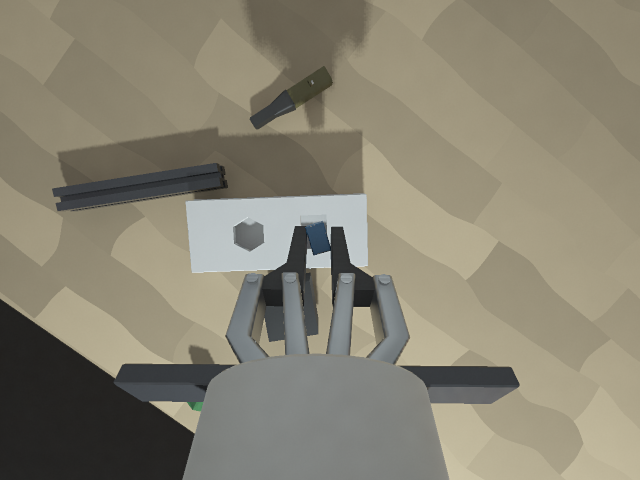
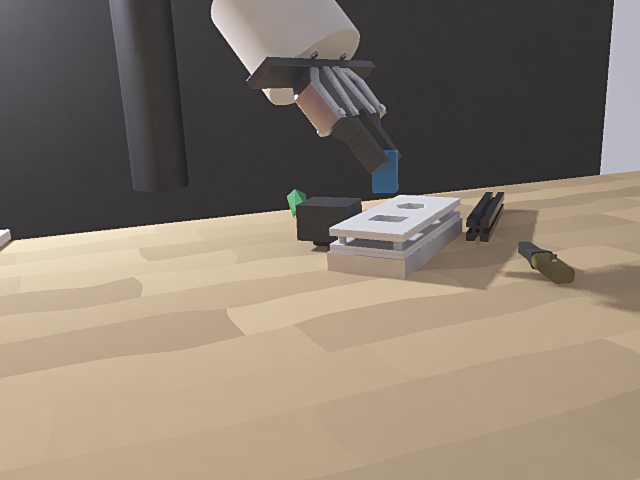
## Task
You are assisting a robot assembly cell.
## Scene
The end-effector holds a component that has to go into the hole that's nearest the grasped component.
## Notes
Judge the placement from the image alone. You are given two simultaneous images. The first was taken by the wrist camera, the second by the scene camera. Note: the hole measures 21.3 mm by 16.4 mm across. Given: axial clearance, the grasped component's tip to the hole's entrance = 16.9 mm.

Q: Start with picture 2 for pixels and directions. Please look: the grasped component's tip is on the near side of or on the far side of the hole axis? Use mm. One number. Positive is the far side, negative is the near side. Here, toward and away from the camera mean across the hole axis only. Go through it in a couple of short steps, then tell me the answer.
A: Tip at (385, 191), hole at (388, 218)
Gap along the axis ≈ 16.9 mm
Pushed straight in, it lands at (385, 219)
Its miss has a component of 0.8 px to the near side
Scale that way ≈ 0.35 px/mm
Offset = 0.8 / 0.35 = 2.3 mm
Final answer: -2.3
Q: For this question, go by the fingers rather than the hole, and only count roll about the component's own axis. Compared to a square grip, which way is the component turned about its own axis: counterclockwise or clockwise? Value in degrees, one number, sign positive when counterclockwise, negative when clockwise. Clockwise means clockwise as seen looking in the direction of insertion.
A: 17
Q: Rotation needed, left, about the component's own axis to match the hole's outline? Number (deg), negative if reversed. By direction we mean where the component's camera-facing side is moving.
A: 14
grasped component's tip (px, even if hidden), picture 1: (318, 235)
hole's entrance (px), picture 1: (314, 232)
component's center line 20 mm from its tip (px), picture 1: (318, 238)
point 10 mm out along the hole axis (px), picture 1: (313, 233)
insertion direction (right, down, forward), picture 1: [0.00, -0.10, 0.99]
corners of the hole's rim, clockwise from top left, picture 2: (366, 220), (377, 214), (409, 217), (399, 222)
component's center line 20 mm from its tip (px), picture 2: (385, 157)
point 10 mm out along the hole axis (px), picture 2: (388, 202)
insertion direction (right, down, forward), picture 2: [0.04, 0.97, 0.25]
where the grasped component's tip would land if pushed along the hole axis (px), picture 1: (318, 232)
